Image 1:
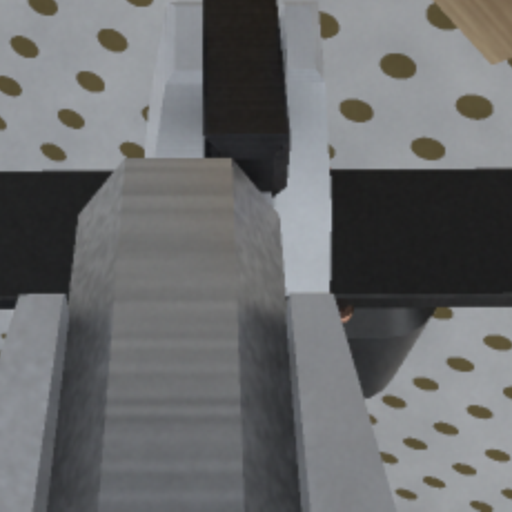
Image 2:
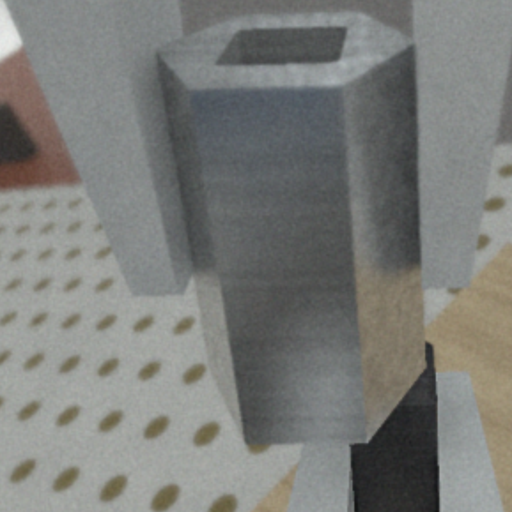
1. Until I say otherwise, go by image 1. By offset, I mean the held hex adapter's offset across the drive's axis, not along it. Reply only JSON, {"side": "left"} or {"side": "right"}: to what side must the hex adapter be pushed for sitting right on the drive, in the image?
{"side": "right"}
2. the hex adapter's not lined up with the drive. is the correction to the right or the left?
to the right
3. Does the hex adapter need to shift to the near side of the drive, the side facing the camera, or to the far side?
near
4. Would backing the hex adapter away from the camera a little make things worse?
Yes
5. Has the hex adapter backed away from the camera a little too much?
Yes
